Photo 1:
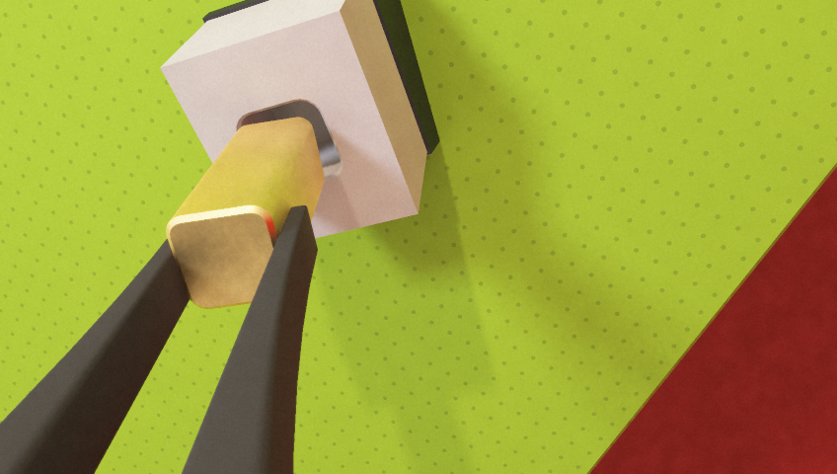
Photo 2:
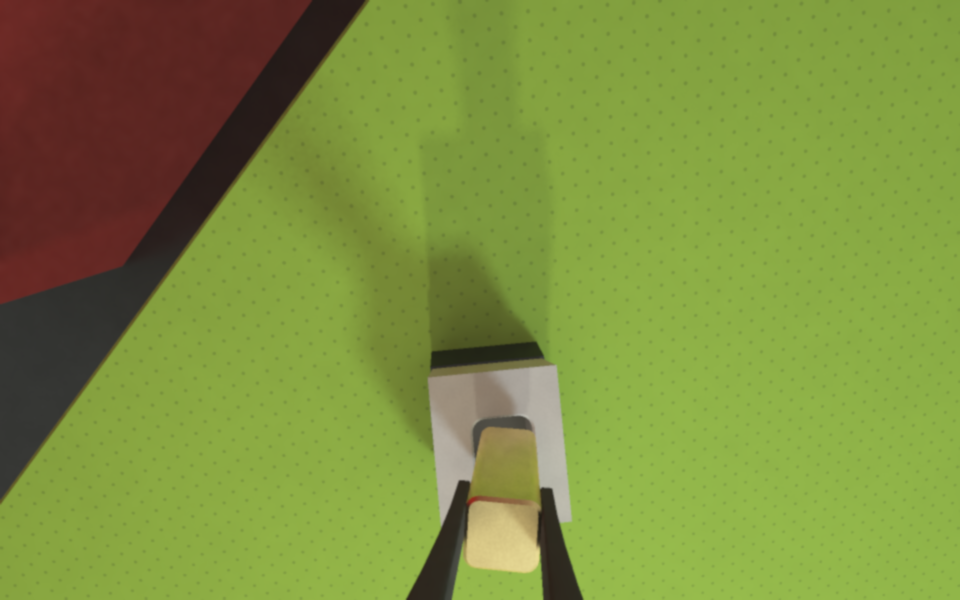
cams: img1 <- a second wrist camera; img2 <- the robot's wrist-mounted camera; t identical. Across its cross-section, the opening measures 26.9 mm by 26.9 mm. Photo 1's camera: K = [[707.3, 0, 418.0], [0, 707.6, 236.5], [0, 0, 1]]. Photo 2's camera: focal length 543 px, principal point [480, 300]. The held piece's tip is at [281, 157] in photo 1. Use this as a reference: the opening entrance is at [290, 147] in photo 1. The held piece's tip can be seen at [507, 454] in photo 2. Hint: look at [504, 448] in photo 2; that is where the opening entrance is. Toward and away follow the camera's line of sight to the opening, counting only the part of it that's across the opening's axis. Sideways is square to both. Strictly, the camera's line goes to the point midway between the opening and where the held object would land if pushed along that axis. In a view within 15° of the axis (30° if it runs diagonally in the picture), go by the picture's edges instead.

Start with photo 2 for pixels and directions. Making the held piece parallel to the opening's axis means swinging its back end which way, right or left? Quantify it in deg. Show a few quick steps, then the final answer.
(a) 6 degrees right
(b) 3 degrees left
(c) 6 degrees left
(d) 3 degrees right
Tip at [507, 454]
50 mm back along its center line: [503, 509]
If it were straight, that would be at [520, 490]
The difference has a component of 16.2 px left
At about 2.95 px/mm, that's 16.2 / 2.95 = 5.5 mm
Its back end leans asin(5.5 / 50) = 6° that way, so its tip points right
So: a
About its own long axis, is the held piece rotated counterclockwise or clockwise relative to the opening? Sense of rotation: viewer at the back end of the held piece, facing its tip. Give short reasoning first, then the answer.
Across its tip, its midline runs from [482, 452] to [532, 456]
Matched to the opening, that would run from [482, 455] to [532, 452]
So it's rolled about 9° clockwise
So: clockwise
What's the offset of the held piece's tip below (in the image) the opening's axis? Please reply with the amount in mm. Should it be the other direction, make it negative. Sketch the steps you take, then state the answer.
Tip at [507, 454], opening at [504, 448]
Gap along the axis ≈ 7.7 mm
Pushed straight in, it lands at [505, 449]
Its miss has a component of 1.9 px down in the image
Scale that way ≈ 2.28 px/mm
Offset = 1.9 / 2.28 = 0.8 mm
So: 0.8
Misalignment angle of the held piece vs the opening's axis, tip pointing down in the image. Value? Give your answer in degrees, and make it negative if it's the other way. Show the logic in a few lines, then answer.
Tip at [507, 454]
50 mm back along its center line: [503, 509]
If it were straight, that would be at [520, 490]
The difference has a component of 19.7 px down in the image
At about 3.0 px/mm, that's 19.7 / 3.0 = 6.6 mm
Its back end leans asin(6.6 / 50) = 8° that way, so its tip points up in the image
So: -8
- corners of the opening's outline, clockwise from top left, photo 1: [232, 120], [312, 97], [345, 173], [269, 192]
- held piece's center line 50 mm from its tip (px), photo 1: [245, 227]
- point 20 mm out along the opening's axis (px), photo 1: [274, 179]
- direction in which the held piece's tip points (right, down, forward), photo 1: [0.00, -0.44, 0.90]
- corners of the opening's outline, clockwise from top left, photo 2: [471, 420], [531, 414], [537, 475], [476, 481]
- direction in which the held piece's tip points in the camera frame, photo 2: [0.07, -0.09, 0.99]
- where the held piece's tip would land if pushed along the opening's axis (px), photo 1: [287, 145]
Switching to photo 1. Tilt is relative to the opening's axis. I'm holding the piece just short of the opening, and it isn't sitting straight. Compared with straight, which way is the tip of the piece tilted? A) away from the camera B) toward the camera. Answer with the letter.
A
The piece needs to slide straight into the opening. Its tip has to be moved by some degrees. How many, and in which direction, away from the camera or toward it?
10 degrees, toward the camera.
